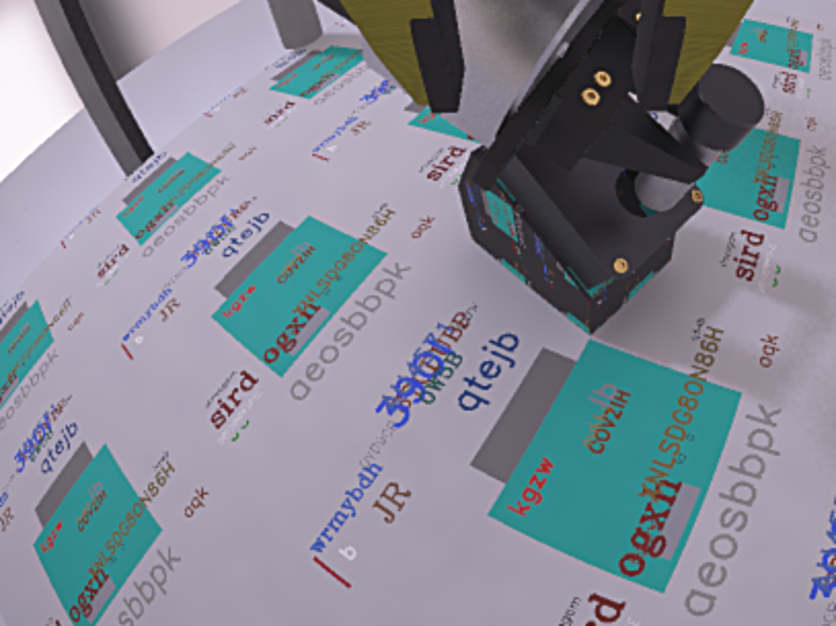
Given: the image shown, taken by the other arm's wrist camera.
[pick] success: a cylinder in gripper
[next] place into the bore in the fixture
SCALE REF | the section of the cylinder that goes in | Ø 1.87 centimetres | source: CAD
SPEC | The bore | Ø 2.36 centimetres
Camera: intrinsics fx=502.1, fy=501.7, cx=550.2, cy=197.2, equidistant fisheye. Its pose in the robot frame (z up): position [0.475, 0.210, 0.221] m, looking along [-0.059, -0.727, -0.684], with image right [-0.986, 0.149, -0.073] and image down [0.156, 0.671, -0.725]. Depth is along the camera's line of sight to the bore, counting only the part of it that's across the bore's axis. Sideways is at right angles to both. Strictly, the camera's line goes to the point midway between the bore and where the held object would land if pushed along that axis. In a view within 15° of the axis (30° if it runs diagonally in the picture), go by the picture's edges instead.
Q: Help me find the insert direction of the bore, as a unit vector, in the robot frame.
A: [0.31, -0.44, -0.84]
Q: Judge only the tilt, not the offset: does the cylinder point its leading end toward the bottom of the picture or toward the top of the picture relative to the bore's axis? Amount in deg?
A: Down, 8°
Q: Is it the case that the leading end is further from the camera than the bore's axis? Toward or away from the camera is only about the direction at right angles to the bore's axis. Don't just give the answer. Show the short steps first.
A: Leading end at (655, 190), bore at (639, 191)
Gap along the axis ≈ 21.5 mm
Pushed straight in, it lands at (631, 209)
Its miss has a component of 17.0 px nearer to the camera
Scale that way ≈ 1.87 px/mm
Offset = 17.0 / 1.87 = 9.1 mm
So: No
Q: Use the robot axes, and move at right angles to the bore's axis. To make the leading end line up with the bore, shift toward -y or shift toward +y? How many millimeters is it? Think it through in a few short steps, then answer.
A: Move toward the bottom of the picture ≈ -3.8 mm, along [-0.47, 0.70, -0.54]
Move further from the camera ≈ 9.1 mm, along [-0.83, -0.56, -0.01]
y: -3.8 × 0.7 + 9.1 × -0.56 = -7.8 mm
So: -y, 7.8 mm
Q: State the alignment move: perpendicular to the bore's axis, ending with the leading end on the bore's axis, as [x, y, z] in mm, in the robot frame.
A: [-5.8, -7.8, 1.9]
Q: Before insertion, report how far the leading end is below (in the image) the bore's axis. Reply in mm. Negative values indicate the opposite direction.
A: +3.8
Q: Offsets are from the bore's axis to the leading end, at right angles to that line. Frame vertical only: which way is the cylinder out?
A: Toward the bottom
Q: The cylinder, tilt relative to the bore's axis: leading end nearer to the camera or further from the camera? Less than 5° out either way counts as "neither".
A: neither
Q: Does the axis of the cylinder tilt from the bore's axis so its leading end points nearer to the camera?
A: No
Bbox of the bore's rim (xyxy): [615, 167, 662, 217]
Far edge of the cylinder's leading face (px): (668, 179)
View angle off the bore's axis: 36°
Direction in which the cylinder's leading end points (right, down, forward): [-0.18, 0.44, 0.88]
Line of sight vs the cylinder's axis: 35°
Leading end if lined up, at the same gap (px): (664, 172)
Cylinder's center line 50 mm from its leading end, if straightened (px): (731, 131)
